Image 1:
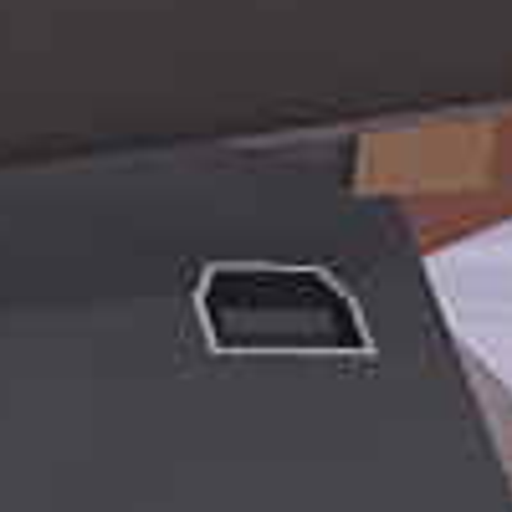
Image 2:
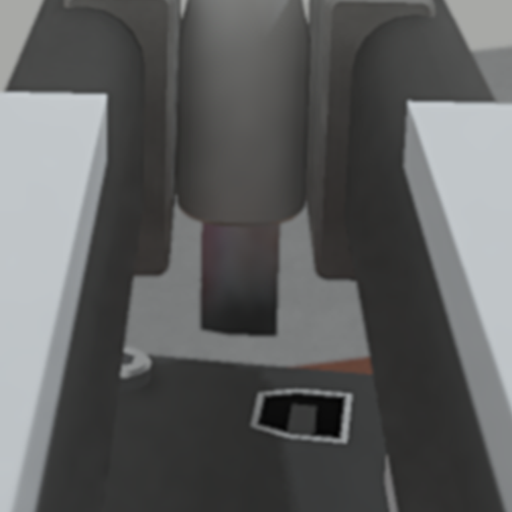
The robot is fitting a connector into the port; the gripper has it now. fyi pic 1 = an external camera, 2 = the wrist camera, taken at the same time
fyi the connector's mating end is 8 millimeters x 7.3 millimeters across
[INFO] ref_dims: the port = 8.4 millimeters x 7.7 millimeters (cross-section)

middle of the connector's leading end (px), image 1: (394, 161)
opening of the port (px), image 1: (278, 309)
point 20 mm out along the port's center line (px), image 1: (331, 7)
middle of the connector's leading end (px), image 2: (238, 319)
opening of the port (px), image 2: (301, 413)
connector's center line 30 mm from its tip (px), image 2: (244, 15)
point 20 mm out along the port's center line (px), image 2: (312, 205)
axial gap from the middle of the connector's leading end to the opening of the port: 5.4 mm
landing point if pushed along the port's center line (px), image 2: (235, 371)
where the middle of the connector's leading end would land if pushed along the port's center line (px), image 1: (379, 240)
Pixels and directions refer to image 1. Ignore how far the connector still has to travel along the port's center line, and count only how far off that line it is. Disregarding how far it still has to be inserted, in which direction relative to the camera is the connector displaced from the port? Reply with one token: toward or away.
away
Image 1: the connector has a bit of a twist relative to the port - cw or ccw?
ccw
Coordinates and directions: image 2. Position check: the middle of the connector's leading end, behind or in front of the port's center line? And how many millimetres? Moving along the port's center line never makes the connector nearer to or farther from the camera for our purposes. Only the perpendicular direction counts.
behind, 7.9 mm
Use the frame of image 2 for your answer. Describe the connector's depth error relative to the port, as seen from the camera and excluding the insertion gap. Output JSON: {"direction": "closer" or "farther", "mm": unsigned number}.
{"direction": "farther", "mm": 7.9}
